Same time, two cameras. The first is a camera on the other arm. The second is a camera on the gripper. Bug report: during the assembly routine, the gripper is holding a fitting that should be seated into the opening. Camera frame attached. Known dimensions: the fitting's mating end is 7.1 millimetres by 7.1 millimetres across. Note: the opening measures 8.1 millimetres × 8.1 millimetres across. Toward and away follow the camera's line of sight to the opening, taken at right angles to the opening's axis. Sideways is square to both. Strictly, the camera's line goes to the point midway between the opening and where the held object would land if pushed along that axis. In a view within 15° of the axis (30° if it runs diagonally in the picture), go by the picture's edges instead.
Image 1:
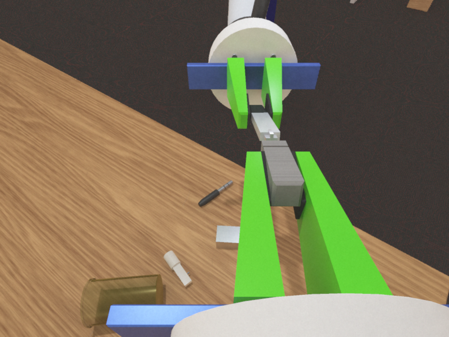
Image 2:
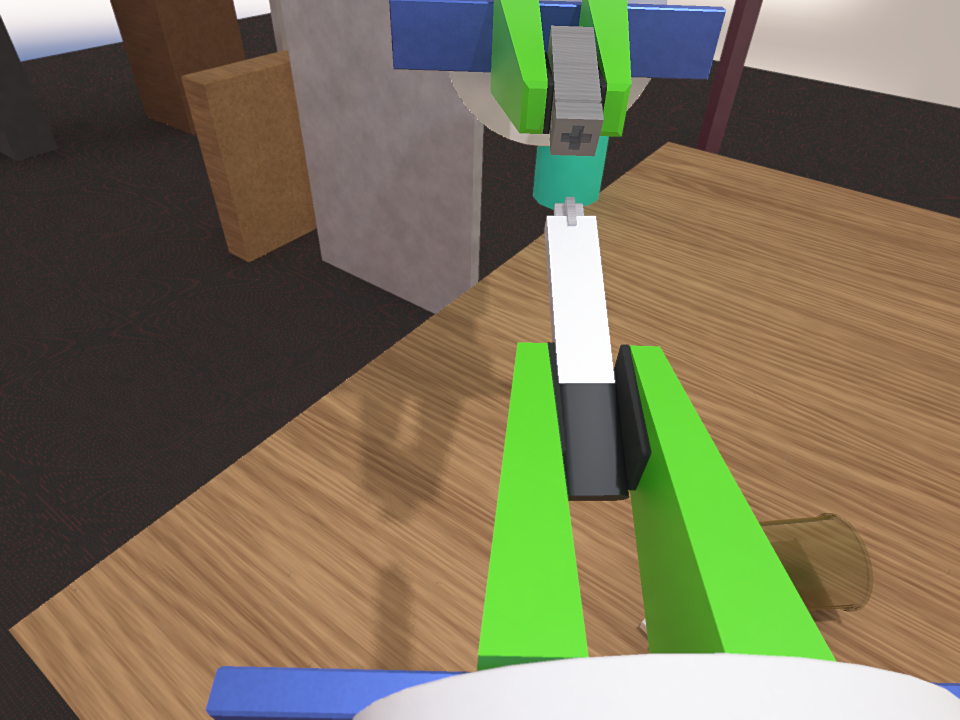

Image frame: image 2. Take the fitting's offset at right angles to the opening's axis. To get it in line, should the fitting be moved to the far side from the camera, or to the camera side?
To the camera side, 2 mm.

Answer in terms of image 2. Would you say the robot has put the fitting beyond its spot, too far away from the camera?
Yes

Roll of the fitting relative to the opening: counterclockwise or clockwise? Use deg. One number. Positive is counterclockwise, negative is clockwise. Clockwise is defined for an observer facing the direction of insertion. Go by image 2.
0

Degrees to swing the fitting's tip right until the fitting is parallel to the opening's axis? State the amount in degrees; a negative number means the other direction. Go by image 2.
1

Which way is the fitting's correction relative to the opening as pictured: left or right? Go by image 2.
Right

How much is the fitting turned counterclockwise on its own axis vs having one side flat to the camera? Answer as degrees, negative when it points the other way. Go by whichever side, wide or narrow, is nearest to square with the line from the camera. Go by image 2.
-12

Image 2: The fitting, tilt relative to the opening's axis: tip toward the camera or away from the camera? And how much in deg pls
4° toward
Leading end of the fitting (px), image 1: (271, 139)
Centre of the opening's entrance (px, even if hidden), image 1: (272, 151)
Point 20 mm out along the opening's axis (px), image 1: (267, 136)
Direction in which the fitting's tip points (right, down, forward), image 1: [0.03, 0.44, -0.90]
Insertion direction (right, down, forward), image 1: [0.00, 0.49, -0.87]
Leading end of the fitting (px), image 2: (568, 206)
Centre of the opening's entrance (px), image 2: (576, 137)
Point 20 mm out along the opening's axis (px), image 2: (580, 194)
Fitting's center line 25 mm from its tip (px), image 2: (575, 290)
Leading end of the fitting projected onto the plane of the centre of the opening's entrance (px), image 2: (564, 145)
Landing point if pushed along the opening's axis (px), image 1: (277, 156)

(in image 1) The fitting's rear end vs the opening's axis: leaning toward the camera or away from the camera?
Away

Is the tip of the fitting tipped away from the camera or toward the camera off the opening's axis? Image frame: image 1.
Toward

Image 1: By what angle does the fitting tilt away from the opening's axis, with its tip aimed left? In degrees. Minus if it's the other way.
-3

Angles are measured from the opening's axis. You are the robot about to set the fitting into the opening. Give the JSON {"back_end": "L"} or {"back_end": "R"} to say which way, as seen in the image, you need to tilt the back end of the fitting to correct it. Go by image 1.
{"back_end": "R"}
